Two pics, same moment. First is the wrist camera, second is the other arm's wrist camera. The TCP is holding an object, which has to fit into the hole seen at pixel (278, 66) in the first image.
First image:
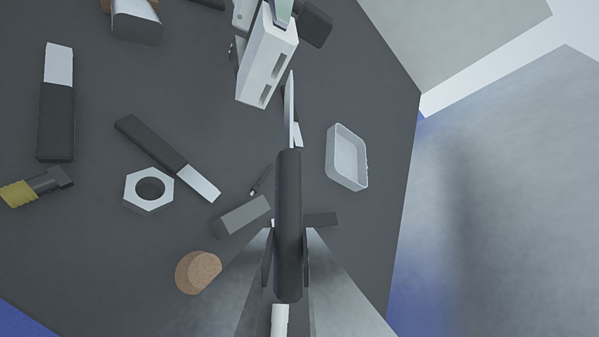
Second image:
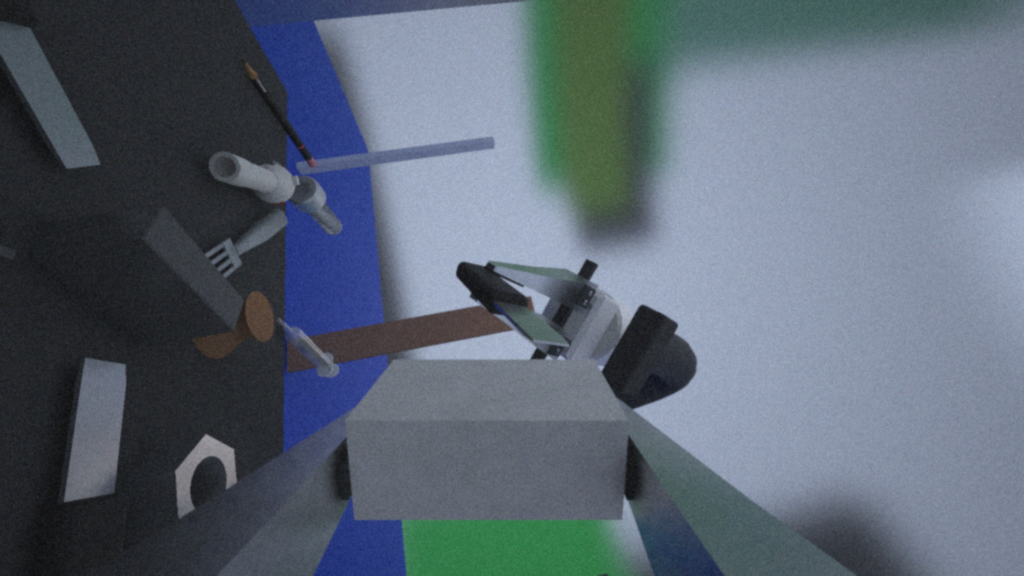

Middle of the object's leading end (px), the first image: [288, 78]
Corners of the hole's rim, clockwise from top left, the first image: [281, 52], [287, 55], [275, 79], [269, 77]
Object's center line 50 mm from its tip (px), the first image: [288, 154]
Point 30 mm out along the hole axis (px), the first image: [280, 92]
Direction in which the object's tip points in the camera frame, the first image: [0.00, -0.97, 0.24]
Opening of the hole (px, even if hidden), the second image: [528, 374]
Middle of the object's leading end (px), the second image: [551, 343]
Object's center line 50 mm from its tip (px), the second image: [508, 305]
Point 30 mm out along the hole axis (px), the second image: [524, 344]
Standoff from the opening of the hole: 28.2 mm
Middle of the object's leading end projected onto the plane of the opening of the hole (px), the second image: [560, 371]
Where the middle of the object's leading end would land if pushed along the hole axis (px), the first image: [285, 54]
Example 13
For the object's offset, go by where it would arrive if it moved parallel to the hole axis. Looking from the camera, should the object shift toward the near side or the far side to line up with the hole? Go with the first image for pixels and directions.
Far side
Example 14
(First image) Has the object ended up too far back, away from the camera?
No
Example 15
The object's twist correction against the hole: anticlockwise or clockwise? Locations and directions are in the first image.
The twist correction is clockwise.
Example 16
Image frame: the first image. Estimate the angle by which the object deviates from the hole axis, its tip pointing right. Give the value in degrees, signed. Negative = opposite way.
+6
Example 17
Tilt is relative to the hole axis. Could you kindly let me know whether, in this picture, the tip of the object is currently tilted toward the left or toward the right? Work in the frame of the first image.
The tip is tilted toward the right.
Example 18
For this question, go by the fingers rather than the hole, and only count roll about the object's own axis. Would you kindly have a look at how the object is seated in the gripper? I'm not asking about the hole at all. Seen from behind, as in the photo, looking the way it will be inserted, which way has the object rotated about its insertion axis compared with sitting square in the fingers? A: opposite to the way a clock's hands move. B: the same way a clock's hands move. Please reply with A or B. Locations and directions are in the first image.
B
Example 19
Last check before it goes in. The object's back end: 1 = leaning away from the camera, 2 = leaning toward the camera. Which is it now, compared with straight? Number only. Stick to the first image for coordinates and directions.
1
